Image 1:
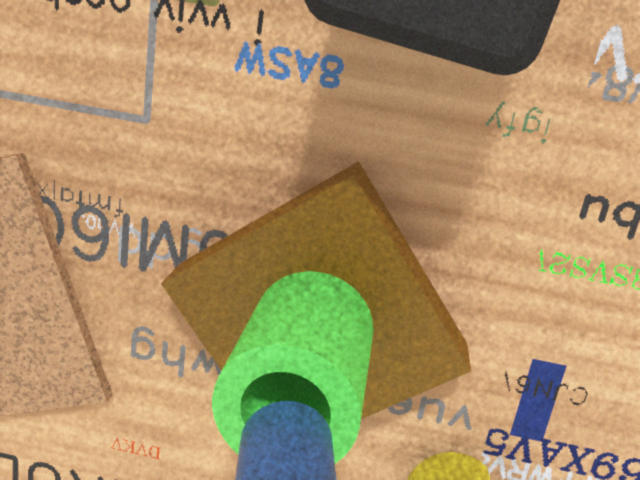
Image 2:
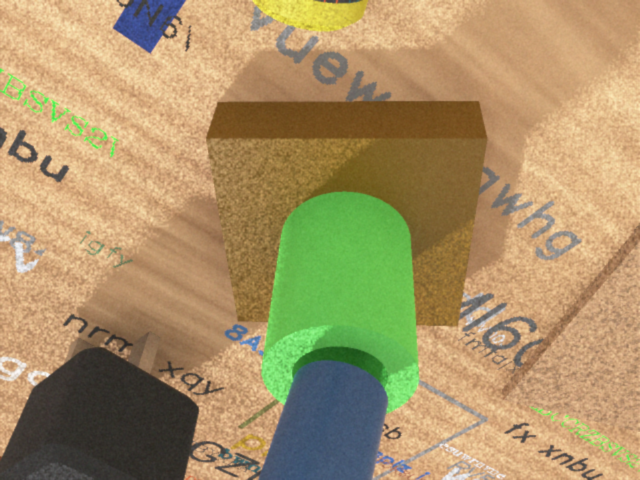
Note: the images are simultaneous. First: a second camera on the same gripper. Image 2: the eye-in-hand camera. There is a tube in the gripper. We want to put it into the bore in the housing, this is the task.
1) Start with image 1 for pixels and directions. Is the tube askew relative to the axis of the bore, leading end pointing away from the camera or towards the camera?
Away
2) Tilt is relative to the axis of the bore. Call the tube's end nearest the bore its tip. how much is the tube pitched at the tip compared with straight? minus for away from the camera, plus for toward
-6°
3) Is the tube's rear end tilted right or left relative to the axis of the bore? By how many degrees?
Right, 9°
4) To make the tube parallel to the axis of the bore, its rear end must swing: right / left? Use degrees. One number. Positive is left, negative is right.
+9
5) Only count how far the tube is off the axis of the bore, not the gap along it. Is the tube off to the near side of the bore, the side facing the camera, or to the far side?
far
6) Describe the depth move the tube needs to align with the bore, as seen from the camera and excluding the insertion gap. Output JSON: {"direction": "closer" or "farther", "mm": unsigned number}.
{"direction": "closer", "mm": 2.2}
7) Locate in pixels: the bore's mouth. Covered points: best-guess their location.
x=285, y=412
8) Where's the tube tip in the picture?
x=286, y=442
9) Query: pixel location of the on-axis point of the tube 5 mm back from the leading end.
x=286, y=458
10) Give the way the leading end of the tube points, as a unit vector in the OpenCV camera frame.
[-0.02, -0.27, 0.96]
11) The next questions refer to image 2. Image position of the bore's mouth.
x=339, y=377
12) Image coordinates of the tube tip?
x=339, y=393
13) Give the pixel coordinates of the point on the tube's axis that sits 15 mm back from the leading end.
x=318, y=470
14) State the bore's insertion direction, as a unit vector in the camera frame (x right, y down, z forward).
[0.07, -0.67, 0.74]
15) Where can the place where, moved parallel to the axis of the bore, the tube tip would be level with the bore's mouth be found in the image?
x=341, y=367
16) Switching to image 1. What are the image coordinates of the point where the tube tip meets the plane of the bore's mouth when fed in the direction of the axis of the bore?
x=291, y=424
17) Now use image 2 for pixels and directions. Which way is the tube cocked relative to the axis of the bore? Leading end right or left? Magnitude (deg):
Right, 11°
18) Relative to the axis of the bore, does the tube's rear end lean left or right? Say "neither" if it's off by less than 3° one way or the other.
Left
